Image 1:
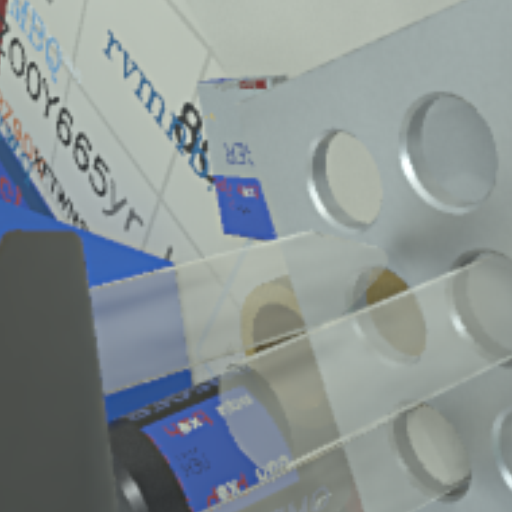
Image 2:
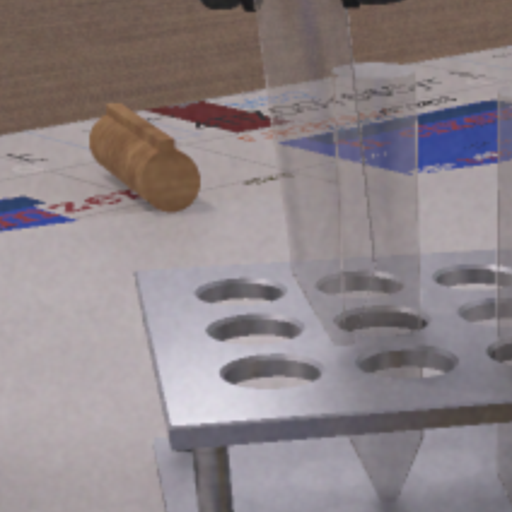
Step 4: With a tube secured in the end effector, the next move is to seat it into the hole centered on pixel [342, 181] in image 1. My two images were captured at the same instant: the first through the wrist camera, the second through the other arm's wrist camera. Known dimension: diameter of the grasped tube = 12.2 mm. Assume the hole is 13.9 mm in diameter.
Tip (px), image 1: (380, 258)
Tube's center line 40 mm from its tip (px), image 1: (125, 333)
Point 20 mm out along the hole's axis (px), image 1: (227, 221)
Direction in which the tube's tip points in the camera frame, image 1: [0.87, -0.21, 0.45]
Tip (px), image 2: (343, 343)
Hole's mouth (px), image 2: (272, 371)
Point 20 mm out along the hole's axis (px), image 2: (262, 231)
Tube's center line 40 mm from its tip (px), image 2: (307, 56)
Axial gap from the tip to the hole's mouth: 2 mm
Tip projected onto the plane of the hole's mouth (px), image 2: (344, 354)
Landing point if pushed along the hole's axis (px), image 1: (389, 254)
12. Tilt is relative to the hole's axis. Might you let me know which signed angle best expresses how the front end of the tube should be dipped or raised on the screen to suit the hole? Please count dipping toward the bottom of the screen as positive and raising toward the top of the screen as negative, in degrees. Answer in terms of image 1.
-4.1°
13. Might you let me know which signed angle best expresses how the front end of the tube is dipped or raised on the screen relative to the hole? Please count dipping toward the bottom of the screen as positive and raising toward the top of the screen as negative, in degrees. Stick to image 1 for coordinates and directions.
+4.1°
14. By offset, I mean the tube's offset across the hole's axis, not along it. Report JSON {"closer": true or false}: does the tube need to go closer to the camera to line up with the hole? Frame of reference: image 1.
{"closer": false}
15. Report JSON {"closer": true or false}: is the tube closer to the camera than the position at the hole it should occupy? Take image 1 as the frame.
{"closer": true}
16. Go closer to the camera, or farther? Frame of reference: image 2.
Closer.
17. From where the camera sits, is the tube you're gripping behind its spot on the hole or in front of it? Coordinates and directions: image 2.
Behind
